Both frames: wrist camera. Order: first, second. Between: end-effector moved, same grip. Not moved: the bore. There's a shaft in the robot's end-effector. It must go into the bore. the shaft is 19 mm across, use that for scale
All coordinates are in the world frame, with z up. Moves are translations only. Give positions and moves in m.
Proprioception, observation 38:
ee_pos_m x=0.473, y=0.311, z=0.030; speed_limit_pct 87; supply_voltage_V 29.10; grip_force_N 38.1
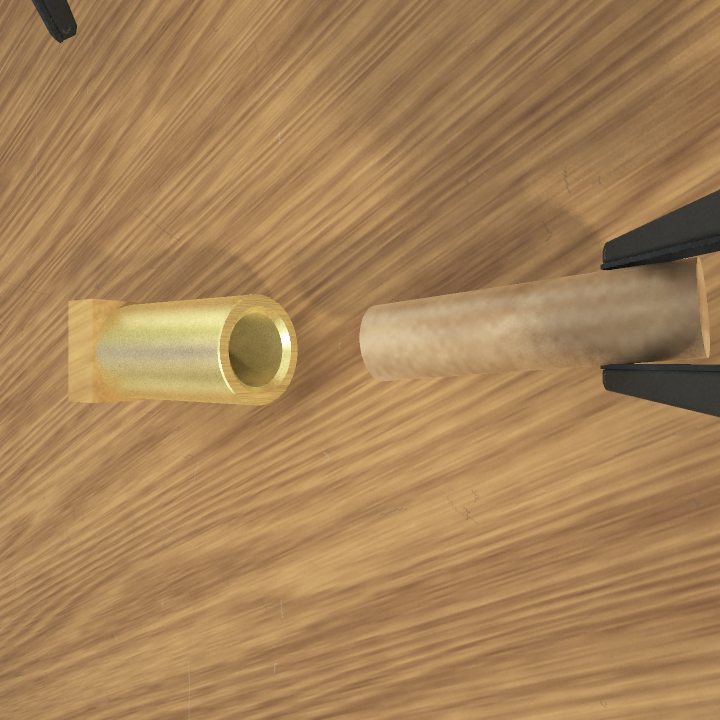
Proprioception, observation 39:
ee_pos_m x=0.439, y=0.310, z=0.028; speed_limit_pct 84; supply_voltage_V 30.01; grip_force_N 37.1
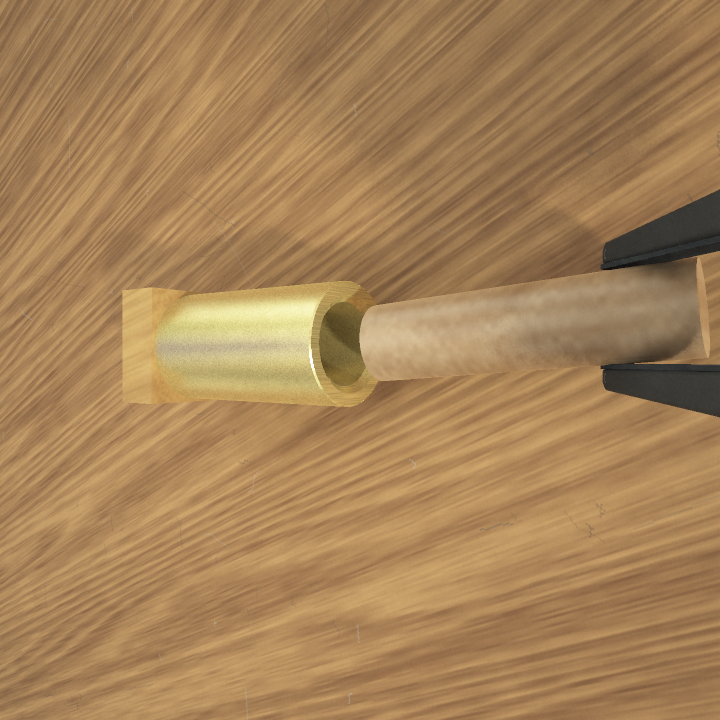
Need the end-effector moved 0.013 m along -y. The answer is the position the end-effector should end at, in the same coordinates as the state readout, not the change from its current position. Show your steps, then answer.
Now at x=0.439, y=0.310, z=0.028
Move by x=0.000, y=-0.013, z=0.000
x: 0.439 + 0.000 = 0.439
y: 0.310 - 0.013 = 0.297
z: 0.028 + 0.000 = 0.028
Answer: x=0.439, y=0.297, z=0.028
